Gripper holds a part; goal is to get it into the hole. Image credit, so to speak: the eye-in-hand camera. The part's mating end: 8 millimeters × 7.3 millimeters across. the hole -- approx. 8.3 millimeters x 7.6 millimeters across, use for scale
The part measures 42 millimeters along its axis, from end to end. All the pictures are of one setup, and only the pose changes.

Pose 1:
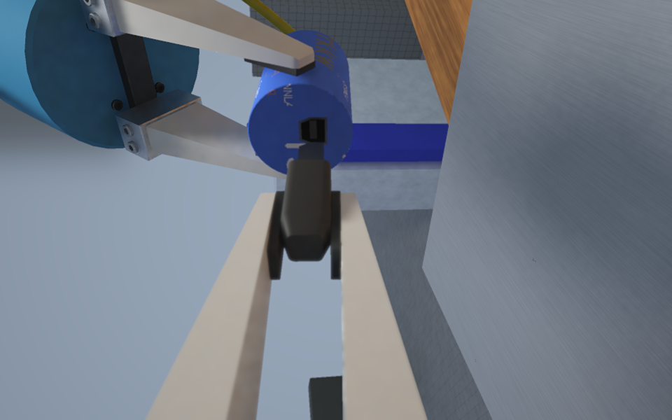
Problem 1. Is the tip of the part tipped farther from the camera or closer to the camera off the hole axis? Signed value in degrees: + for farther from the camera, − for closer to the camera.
0
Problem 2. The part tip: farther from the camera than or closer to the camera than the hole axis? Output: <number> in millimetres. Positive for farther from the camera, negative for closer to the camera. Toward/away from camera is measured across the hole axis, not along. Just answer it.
-0.1
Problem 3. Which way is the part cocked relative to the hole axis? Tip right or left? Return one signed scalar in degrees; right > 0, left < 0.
0
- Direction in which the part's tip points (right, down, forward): [0.00, -0.61, 0.79]

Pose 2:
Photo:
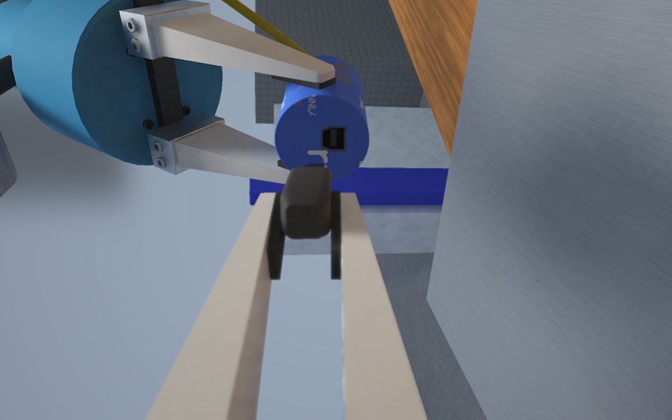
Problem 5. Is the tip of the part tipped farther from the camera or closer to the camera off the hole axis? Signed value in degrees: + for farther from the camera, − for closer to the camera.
14
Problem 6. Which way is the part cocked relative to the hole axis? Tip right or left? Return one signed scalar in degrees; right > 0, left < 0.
1
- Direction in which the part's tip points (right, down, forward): [0.00, -0.32, 0.95]

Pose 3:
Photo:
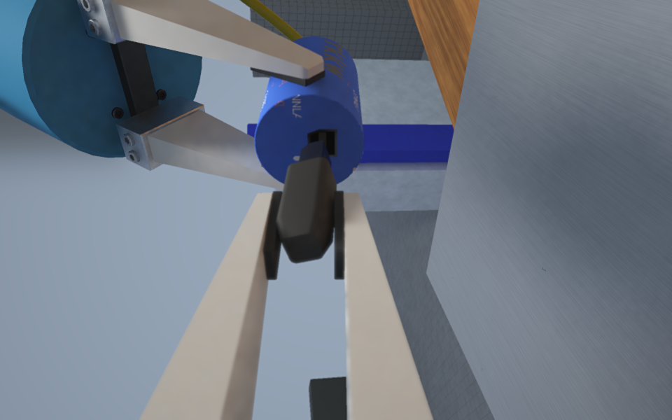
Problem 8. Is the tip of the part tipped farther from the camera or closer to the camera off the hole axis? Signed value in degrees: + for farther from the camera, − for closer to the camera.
0
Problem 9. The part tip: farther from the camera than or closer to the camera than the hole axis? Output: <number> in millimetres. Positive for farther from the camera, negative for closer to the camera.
0.2
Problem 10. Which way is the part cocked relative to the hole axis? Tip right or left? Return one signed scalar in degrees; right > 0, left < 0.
2
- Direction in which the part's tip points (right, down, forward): [0.04, -0.61, 0.79]

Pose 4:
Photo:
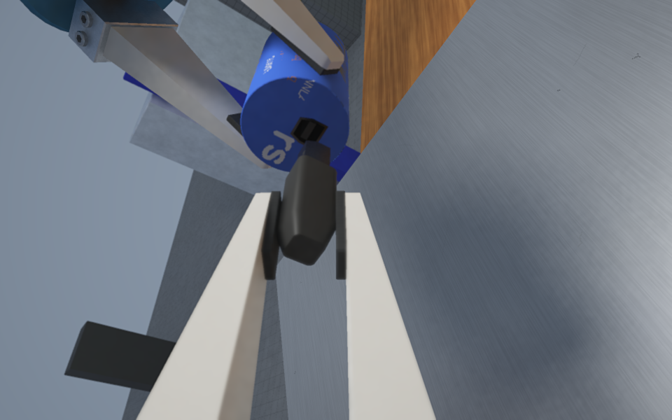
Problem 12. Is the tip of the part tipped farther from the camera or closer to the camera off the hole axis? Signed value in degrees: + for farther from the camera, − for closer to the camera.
0
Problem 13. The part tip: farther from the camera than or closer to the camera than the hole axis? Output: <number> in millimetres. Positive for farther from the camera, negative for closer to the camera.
0.6
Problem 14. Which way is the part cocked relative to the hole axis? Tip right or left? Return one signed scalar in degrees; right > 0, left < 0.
0
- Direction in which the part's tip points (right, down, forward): [0.01, -0.63, 0.77]

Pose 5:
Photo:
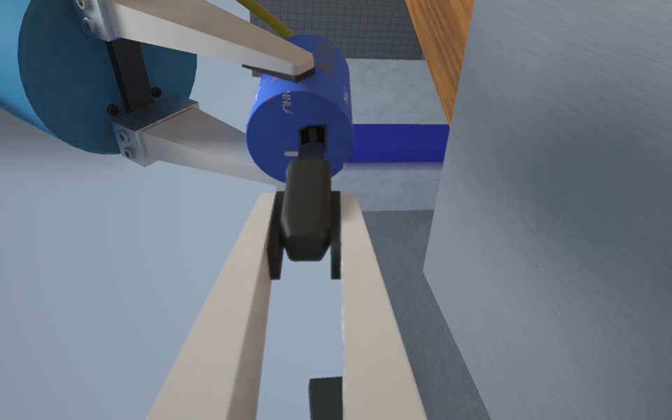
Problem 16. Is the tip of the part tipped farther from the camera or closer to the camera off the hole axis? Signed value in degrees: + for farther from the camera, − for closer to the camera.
0
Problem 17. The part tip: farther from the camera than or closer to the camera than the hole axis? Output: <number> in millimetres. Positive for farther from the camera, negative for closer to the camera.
0.0
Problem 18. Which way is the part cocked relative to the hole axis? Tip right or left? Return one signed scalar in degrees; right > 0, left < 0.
0
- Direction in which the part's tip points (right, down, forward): [0.00, -0.61, 0.79]

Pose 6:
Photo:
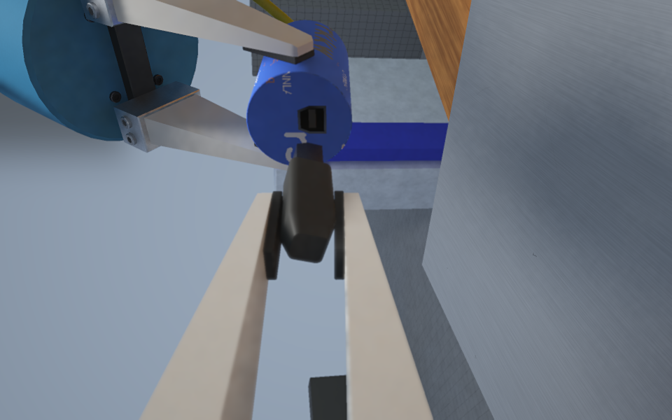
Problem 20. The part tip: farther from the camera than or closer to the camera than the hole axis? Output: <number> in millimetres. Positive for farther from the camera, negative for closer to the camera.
3.3
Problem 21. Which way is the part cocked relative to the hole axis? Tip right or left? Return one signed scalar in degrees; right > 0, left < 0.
-3
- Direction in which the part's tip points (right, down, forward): [-0.06, -0.61, 0.79]
